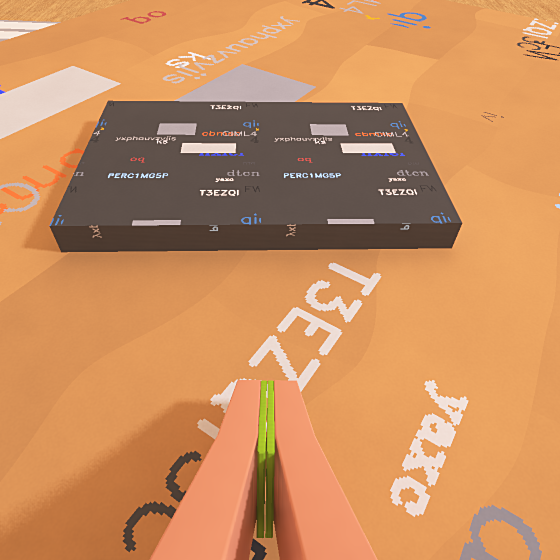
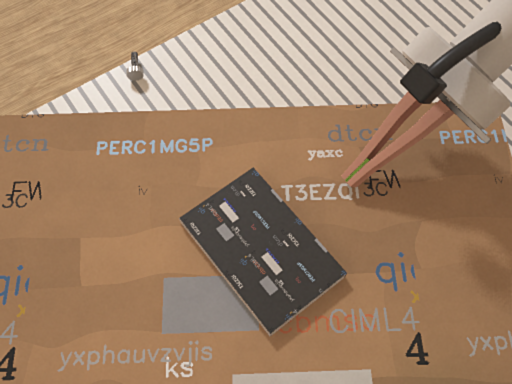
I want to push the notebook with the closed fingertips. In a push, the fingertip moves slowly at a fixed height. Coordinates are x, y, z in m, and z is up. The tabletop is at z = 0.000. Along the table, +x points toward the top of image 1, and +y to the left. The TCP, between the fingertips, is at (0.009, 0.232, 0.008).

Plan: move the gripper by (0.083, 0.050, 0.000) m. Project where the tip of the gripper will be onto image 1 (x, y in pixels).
(138, 206)

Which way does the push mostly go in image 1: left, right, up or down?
up

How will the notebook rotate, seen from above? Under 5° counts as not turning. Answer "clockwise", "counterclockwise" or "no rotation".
clockwise
